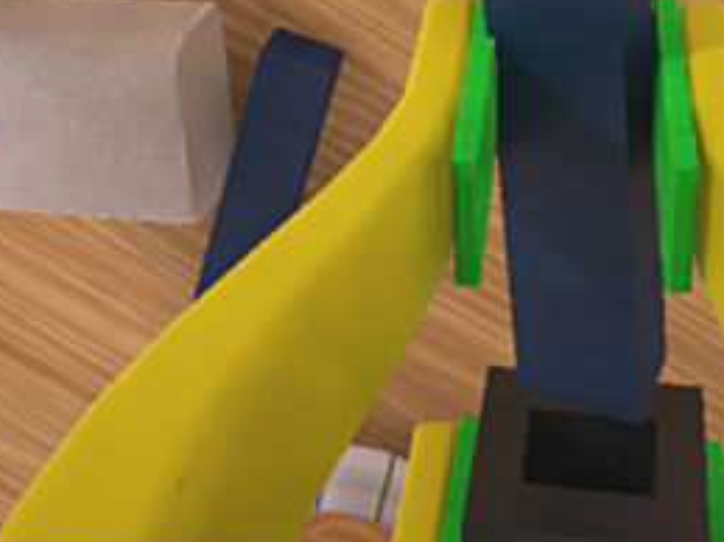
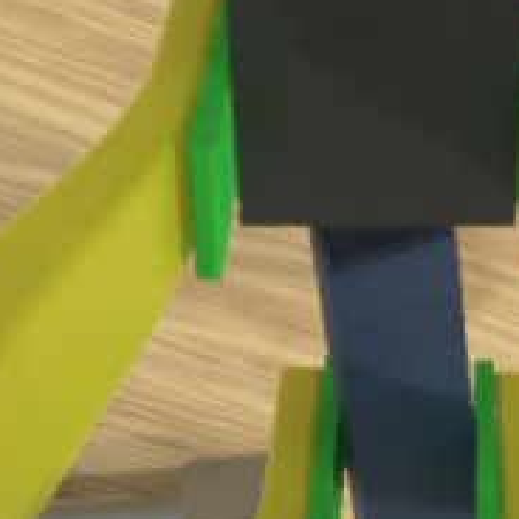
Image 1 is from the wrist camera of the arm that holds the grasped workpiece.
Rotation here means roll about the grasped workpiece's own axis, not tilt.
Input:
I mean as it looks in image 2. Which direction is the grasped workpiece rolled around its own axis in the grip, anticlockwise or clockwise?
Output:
anticlockwise
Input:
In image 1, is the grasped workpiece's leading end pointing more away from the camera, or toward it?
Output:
away
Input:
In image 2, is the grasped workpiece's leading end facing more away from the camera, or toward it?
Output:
toward
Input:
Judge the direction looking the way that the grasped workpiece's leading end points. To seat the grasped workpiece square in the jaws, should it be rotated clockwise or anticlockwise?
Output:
anticlockwise
